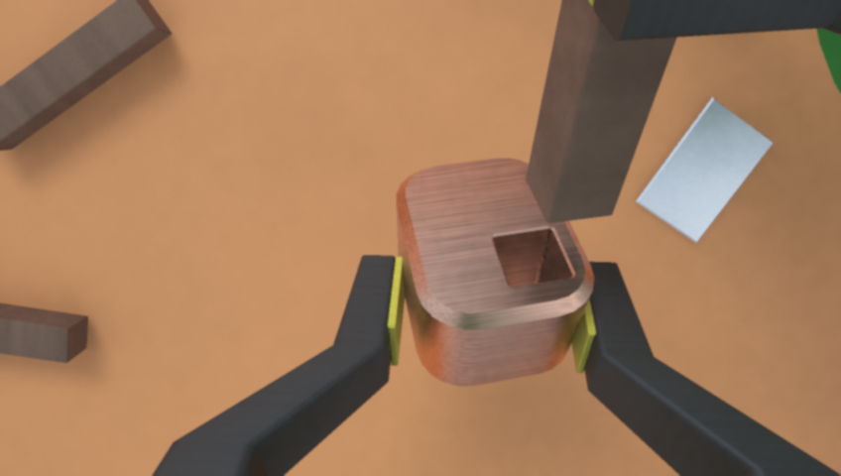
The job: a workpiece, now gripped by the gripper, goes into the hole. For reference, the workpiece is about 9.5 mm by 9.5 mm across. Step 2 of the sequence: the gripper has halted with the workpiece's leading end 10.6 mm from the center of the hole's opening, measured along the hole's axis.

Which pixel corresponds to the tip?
(567, 196)
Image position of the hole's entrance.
(532, 255)
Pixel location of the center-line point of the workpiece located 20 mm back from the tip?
(603, 67)
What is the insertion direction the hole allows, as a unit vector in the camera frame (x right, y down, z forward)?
[0.00, 0.64, 0.76]
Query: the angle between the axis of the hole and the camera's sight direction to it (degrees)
40°
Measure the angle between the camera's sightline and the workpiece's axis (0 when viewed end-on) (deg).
50°
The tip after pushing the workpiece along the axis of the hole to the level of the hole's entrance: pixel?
(553, 245)
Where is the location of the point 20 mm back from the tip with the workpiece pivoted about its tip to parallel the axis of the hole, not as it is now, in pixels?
(602, 73)
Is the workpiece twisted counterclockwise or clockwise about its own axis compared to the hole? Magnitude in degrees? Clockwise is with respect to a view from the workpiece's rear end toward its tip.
0°
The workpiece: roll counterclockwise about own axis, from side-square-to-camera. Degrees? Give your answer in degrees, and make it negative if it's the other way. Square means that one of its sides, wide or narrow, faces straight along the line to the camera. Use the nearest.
31
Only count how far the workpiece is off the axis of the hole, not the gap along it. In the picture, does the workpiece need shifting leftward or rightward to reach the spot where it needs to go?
It needs shifting leftward.
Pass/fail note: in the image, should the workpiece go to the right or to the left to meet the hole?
To the left
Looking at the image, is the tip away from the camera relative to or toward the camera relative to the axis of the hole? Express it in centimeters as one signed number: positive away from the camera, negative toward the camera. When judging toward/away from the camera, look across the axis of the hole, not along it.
0.3
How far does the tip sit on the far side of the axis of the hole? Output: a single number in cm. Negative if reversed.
0.3
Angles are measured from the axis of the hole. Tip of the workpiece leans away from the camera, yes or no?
No
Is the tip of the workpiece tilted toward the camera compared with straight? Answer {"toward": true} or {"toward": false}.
{"toward": true}
